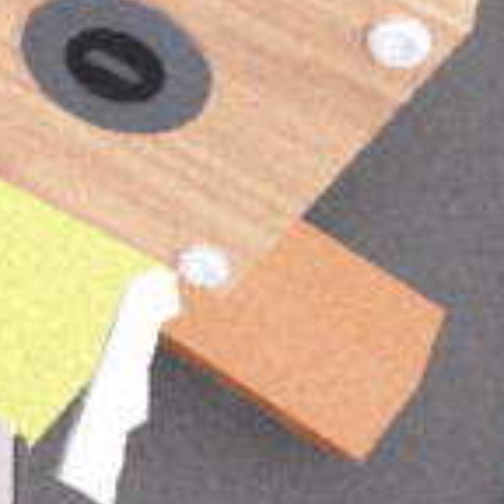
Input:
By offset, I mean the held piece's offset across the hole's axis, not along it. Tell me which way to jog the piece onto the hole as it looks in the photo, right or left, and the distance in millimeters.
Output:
Left, 12.9 millimeters
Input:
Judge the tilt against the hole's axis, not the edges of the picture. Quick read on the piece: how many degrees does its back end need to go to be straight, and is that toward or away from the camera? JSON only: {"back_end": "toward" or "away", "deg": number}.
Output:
{"back_end": "toward", "deg": 2.0}
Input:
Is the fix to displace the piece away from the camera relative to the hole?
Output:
Yes
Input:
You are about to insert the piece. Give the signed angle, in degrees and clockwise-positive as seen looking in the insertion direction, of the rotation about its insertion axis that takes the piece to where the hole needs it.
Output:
-12.2°
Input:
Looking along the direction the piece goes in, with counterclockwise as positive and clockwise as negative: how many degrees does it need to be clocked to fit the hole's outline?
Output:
12.2°
